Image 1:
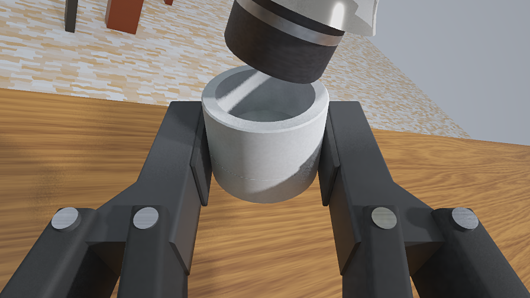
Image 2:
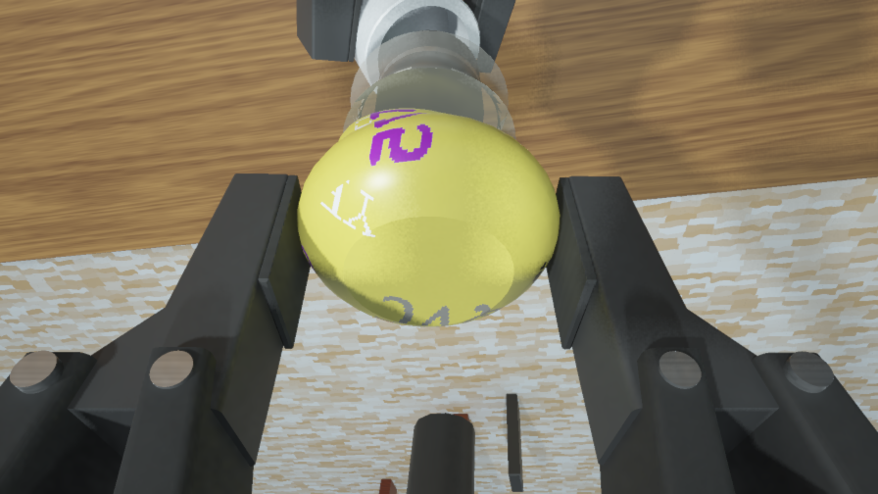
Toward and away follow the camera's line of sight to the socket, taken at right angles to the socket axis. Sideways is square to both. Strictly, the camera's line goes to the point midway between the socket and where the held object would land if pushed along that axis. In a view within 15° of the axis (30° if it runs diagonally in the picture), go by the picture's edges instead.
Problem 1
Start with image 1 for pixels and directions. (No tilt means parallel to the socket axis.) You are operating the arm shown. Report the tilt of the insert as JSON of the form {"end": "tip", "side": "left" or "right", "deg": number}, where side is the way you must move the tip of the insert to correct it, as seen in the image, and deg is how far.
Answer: {"end": "tip", "side": "right", "deg": 21}
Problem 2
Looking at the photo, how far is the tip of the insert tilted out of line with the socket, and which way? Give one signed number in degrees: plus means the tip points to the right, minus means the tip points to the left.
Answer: -21°
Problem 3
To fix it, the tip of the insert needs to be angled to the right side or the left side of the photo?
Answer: It needs to be angled to the right side.
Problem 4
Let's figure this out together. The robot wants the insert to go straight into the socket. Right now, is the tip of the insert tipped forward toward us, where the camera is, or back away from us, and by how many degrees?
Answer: Forward toward us, 5 degrees.
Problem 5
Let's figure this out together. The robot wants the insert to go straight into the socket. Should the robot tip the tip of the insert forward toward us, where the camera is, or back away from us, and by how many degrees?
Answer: Back away from us, 5 degrees.
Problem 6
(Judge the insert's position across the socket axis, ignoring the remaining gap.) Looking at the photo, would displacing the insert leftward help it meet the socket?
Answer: Yes
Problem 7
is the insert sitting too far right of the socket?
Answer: yes
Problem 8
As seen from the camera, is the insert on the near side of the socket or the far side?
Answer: far
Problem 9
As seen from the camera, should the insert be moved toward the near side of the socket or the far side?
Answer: near
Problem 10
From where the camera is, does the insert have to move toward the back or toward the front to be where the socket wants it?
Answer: front
